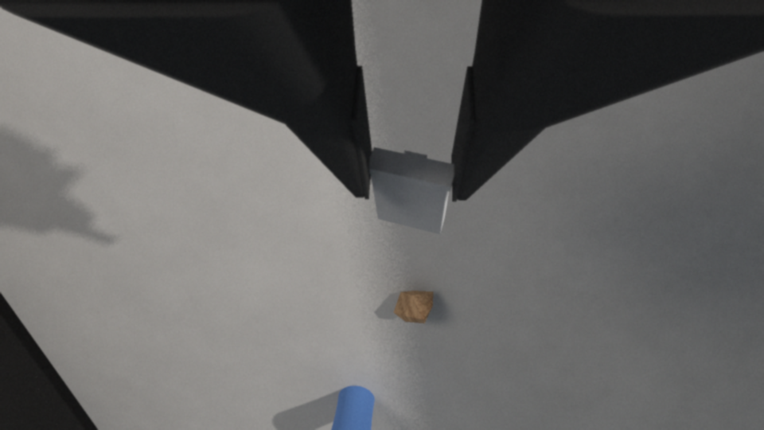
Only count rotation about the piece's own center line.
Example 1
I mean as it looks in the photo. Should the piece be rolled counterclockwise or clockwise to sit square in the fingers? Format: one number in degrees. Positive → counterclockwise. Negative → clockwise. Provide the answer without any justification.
14
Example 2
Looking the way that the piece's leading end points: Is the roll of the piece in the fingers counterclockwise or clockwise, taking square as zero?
Clockwise
